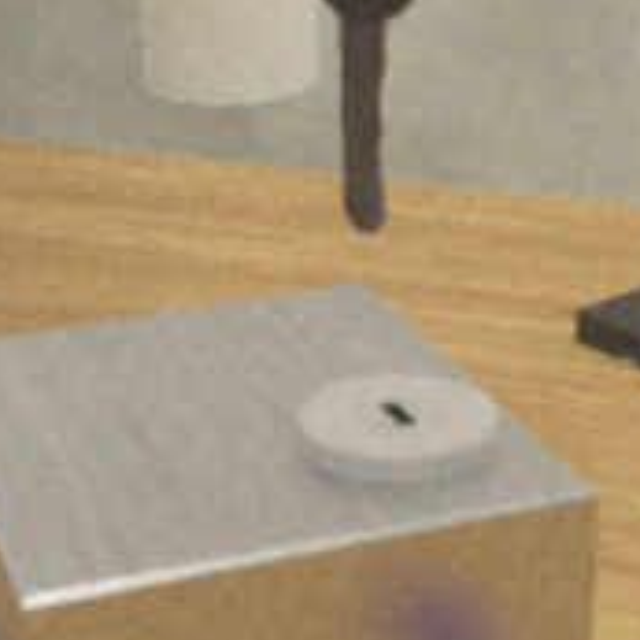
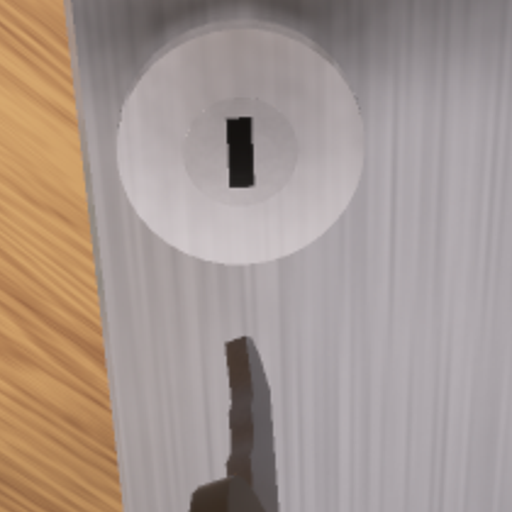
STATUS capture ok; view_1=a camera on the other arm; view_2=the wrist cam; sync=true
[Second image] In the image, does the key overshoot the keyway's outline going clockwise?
No.
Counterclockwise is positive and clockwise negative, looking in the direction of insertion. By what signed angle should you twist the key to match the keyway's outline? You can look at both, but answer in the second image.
-19°
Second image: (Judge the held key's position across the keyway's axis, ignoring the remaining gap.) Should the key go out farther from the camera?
No
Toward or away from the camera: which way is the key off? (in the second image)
Away from the camera
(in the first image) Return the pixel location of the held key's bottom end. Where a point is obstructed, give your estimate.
(367, 231)
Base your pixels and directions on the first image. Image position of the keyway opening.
(397, 414)
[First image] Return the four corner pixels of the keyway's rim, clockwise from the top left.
(377, 404), (396, 401), (418, 424), (399, 427)
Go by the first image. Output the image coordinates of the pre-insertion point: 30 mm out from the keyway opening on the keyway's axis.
(395, 235)
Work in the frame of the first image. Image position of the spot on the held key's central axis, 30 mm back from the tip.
(363, 45)
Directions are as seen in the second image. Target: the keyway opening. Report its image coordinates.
(240, 153)
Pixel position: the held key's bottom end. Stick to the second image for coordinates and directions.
(245, 350)
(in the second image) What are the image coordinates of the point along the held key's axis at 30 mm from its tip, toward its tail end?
(252, 505)
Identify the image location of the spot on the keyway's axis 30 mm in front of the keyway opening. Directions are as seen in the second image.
(246, 257)
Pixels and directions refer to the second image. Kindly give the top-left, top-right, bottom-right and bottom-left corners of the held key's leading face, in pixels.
(231, 344), (251, 337), (259, 355), (239, 362)
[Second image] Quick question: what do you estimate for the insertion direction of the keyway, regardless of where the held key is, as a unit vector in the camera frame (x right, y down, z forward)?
[0.01, -0.55, 0.83]
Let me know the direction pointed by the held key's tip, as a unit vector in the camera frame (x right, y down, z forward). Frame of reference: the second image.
[0.01, -0.55, 0.83]
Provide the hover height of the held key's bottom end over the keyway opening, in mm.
26.2 mm
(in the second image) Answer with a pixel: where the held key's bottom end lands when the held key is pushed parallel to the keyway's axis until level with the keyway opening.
(240, 251)
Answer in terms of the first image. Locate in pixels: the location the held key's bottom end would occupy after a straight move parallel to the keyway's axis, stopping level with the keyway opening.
(369, 381)
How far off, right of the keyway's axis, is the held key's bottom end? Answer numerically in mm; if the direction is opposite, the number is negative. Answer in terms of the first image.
-4.5
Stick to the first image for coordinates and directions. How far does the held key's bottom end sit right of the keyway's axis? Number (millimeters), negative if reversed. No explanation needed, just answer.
-4.5
